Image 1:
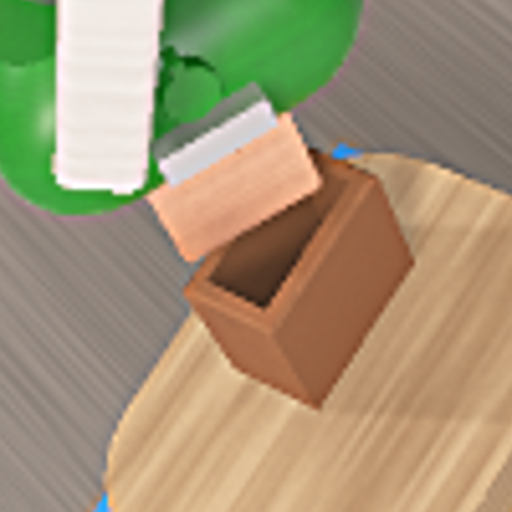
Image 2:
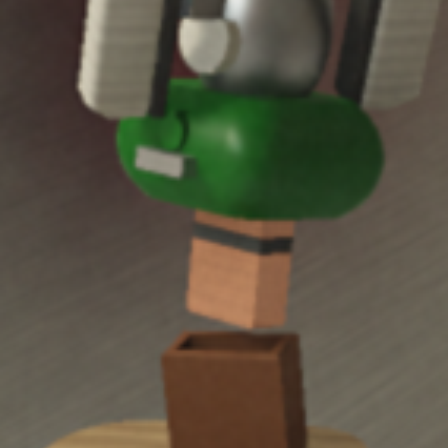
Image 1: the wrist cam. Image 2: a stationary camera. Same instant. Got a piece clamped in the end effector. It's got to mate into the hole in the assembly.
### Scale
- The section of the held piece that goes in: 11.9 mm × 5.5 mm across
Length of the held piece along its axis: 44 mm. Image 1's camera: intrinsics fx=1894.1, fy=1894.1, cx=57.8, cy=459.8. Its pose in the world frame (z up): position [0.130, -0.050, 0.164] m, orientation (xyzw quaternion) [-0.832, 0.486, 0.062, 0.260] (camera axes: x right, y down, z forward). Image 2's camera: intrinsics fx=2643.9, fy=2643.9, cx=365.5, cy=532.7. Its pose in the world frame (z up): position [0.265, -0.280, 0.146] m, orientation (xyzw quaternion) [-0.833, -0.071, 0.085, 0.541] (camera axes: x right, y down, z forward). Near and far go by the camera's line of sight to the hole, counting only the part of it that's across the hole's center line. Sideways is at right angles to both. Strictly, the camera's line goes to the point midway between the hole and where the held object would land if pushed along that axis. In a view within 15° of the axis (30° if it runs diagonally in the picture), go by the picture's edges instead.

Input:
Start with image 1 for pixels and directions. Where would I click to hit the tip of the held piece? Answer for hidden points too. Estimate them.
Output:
(243, 205)
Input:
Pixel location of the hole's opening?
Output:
(278, 231)
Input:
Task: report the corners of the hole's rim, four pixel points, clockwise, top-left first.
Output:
(290, 155), (350, 181), (265, 310), (206, 281)
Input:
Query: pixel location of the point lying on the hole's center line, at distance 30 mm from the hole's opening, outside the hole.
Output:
(158, 10)
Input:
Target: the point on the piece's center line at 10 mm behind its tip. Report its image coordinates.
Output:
(196, 118)
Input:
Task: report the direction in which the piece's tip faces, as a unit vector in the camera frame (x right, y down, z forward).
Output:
[0.42, 0.55, 0.72]
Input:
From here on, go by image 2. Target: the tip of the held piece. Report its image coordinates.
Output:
(235, 318)
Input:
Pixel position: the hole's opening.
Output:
(230, 342)
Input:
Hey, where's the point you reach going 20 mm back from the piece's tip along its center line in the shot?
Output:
(250, 158)
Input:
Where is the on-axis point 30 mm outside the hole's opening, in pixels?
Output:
(208, 105)
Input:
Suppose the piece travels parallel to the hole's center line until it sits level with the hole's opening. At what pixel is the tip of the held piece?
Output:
(236, 335)
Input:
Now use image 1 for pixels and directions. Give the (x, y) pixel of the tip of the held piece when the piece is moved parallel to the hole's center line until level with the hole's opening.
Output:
(250, 219)
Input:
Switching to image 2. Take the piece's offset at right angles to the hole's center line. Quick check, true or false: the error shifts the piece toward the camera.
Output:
False
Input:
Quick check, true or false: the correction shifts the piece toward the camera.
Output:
True
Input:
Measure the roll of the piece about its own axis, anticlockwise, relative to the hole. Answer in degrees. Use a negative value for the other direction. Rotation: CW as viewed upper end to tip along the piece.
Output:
-30
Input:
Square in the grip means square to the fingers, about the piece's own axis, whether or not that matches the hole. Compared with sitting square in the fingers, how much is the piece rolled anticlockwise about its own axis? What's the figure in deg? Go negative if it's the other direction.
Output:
25
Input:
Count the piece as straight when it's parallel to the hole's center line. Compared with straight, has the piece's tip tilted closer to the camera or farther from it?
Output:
Closer to the camera.
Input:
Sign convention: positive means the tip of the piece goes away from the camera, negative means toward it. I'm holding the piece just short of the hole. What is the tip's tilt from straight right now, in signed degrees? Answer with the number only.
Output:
-8
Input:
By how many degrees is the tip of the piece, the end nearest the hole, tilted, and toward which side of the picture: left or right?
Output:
10° to the left
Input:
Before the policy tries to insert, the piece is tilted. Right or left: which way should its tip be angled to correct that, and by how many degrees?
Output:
Right, 10 degrees
